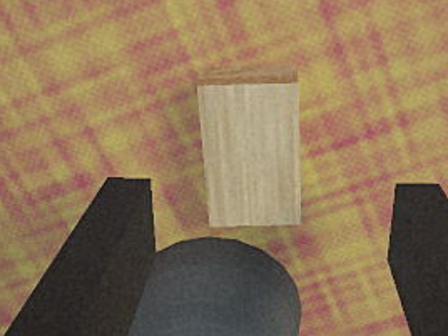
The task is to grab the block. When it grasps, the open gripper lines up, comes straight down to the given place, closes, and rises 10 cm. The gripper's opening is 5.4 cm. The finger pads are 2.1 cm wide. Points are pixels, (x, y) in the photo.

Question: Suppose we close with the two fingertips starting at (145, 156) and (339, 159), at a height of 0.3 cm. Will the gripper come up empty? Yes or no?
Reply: No
